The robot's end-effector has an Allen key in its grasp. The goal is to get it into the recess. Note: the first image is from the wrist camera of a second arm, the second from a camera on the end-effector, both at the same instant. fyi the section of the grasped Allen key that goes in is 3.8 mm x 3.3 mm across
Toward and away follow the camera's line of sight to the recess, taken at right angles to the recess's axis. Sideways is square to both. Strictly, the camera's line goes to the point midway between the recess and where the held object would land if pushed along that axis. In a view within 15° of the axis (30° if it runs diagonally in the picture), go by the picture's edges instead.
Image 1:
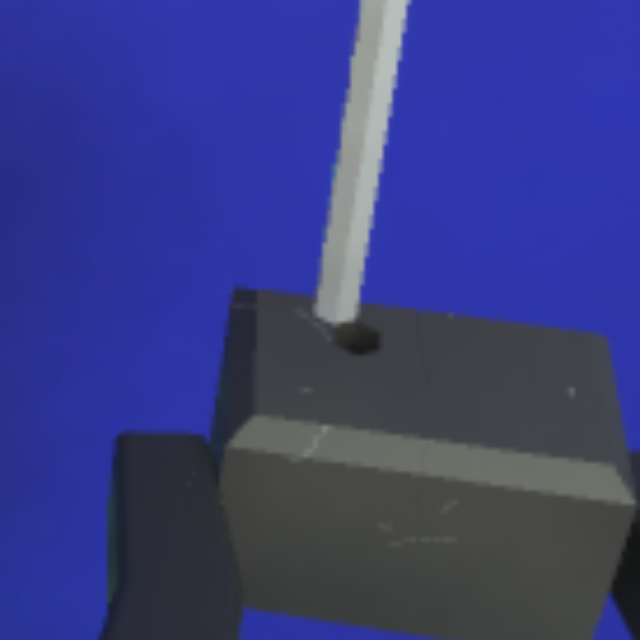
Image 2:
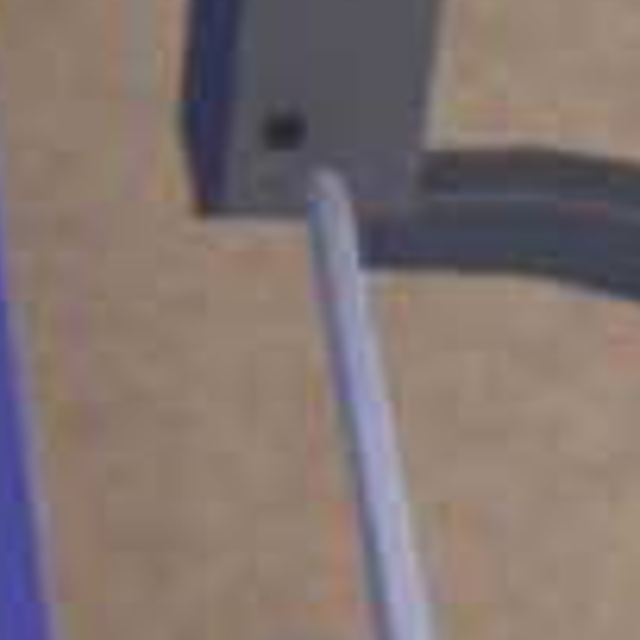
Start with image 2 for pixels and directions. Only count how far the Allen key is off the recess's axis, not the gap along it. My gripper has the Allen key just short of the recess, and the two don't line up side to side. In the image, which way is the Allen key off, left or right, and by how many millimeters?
Right, 2 mm

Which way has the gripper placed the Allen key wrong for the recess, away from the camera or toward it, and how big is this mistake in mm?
Away from the camera, 3 mm.

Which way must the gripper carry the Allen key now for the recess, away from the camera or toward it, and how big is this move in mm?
Toward the camera, 3 mm.

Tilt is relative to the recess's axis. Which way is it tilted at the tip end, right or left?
right
